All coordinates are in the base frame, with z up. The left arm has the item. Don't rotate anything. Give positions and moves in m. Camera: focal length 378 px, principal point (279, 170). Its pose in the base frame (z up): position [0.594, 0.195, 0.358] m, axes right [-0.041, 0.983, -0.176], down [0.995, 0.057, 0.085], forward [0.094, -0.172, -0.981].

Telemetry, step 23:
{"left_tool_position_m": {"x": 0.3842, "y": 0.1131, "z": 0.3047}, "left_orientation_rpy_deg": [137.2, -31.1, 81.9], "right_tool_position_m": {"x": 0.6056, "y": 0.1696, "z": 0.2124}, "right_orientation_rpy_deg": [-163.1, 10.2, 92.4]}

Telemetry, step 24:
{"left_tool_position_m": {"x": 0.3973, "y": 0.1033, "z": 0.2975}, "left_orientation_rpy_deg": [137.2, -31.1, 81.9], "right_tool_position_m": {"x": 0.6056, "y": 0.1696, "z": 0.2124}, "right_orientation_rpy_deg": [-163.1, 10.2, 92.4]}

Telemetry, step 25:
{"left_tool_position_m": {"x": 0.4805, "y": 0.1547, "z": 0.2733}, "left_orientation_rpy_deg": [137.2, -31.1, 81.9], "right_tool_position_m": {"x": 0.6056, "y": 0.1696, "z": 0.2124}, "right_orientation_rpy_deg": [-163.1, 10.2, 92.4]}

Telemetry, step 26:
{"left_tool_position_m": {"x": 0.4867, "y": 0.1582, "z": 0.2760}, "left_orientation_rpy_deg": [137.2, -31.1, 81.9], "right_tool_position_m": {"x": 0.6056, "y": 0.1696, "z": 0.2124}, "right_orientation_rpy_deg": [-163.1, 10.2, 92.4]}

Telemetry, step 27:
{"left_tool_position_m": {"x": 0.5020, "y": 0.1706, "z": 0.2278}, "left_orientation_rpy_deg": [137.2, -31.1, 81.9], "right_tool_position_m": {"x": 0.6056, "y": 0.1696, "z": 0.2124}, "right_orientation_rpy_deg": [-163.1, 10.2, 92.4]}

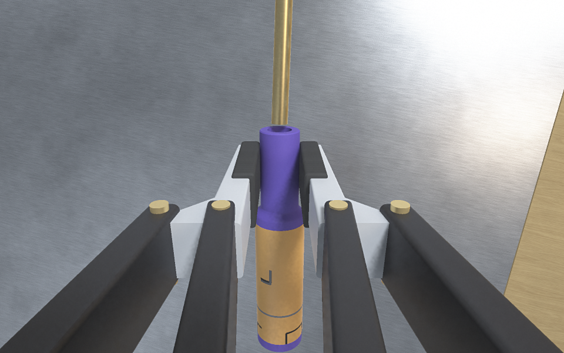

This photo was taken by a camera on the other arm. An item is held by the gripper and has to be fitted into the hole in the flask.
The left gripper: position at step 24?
{"x": 0.3973, "y": 0.1033, "z": 0.2975}
